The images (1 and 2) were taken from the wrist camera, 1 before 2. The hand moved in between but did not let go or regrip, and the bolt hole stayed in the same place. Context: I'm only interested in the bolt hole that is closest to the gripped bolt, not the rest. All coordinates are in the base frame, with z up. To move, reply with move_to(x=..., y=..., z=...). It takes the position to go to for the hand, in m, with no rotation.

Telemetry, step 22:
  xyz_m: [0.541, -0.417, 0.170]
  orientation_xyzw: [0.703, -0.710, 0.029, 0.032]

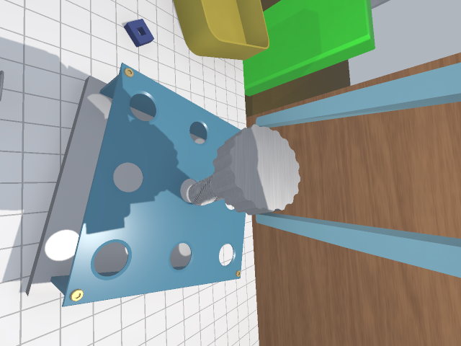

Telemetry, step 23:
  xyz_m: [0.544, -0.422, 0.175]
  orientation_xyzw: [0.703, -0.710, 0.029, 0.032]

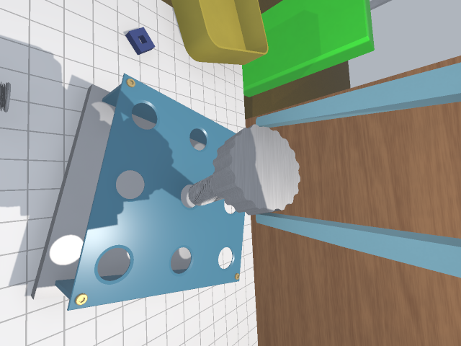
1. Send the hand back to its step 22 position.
move_to(x=0.541, y=-0.417, z=0.170)
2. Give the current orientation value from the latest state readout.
[0.703, -0.710, 0.029, 0.032]
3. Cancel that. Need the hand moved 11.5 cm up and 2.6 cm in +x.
move_to(x=0.570, y=-0.422, z=0.290)
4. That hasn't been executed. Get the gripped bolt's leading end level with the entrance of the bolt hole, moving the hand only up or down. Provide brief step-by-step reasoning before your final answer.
Now at [0.544, -0.422, 0.175]
Move by [0.000, 0.000, -0.011]
x: 0.544 + 0.000 = 0.544
y: -0.422 + 0.000 = -0.422
z: 0.175 - 0.011 = 0.164
So: move_to(x=0.544, y=-0.422, z=0.164)
